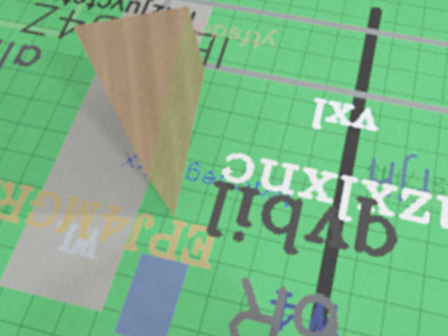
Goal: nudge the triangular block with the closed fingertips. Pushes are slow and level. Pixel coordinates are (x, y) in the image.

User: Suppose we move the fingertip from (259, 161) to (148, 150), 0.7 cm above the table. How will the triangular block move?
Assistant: It slides, and turns clockwise by about 35° (seen from above).
